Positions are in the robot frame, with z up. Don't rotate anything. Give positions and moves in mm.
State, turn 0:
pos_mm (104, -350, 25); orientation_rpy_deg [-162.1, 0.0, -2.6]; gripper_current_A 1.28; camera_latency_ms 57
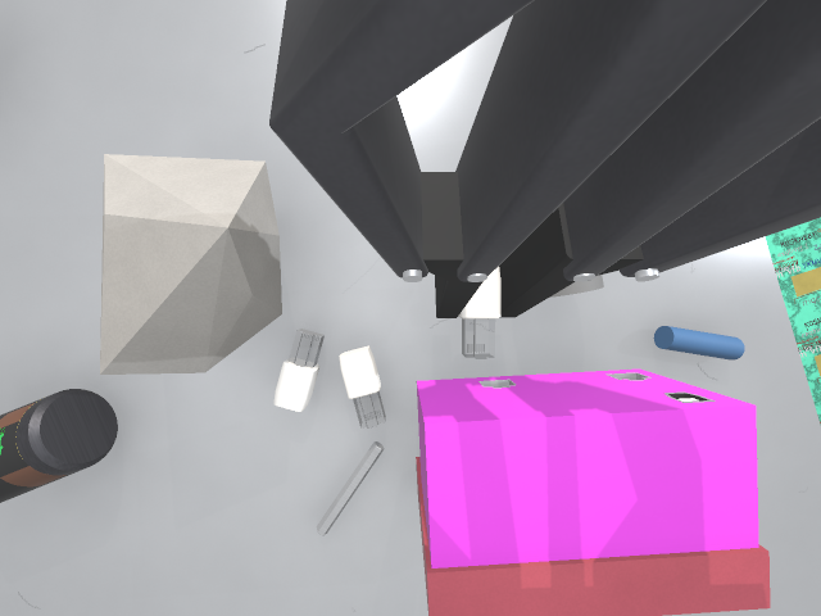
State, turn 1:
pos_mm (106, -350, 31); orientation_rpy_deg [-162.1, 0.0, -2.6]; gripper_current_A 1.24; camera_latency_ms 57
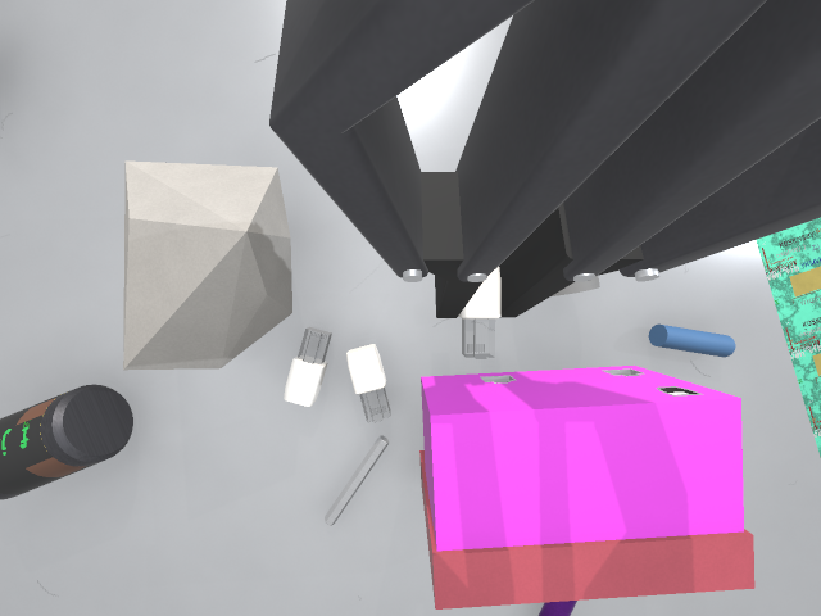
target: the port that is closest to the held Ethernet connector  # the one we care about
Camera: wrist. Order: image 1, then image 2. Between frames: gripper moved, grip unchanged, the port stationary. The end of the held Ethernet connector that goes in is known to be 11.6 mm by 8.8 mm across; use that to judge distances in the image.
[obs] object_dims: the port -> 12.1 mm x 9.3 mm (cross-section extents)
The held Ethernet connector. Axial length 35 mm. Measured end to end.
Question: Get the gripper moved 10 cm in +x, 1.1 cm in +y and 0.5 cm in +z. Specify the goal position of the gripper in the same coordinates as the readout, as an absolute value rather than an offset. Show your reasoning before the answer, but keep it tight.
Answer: Now at (106, -350, 31)
Move by (100, 11, 5)
x: 106 + 100 = 206
y: -350 + 11 = -339
z: 31 + 5 = 36
Final answer: (206, -339, 36)

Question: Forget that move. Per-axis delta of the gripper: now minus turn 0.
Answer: (2, 0, 6)
